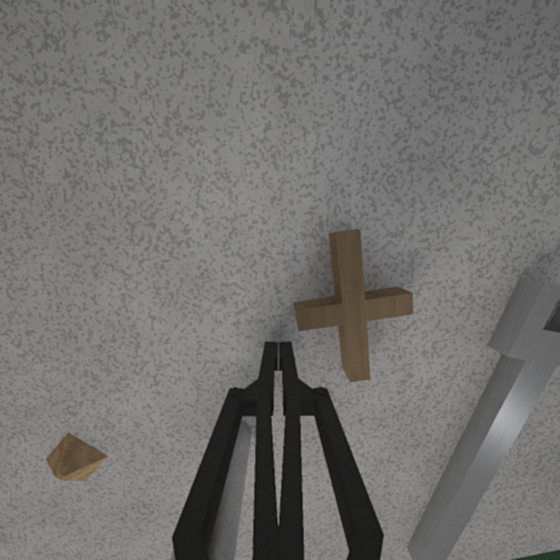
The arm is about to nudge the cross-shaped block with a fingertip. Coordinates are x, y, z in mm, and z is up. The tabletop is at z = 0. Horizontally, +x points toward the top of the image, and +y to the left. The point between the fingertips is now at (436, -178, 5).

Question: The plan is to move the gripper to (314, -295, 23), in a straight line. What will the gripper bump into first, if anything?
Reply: Nothing

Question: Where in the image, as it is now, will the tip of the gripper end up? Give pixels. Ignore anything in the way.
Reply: (427, 499)

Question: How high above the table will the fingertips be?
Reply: 23 mm
